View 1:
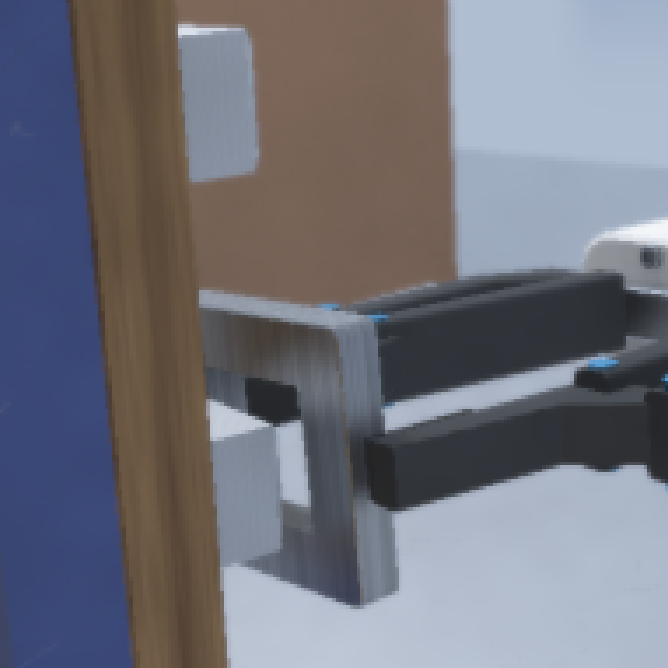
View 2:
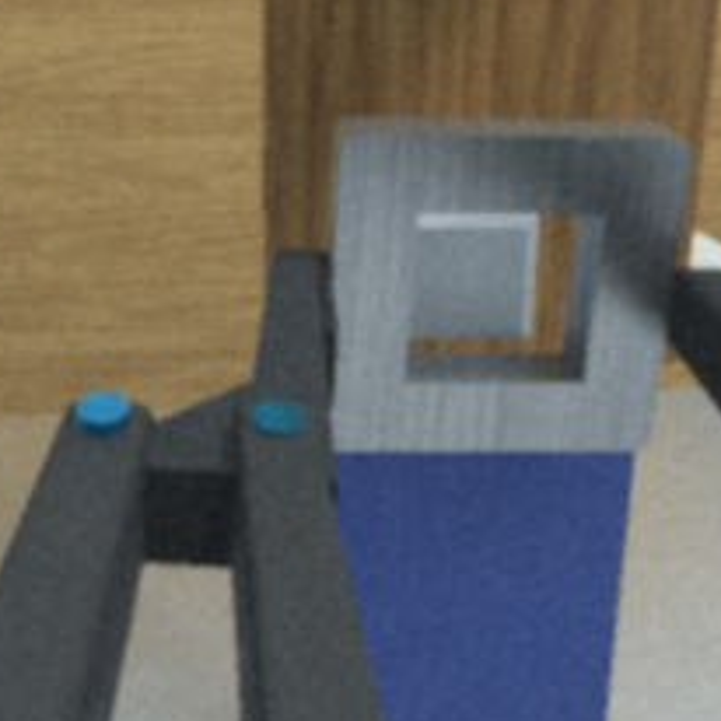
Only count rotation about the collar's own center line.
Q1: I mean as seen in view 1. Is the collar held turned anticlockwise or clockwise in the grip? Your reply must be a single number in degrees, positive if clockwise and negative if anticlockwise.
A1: 0
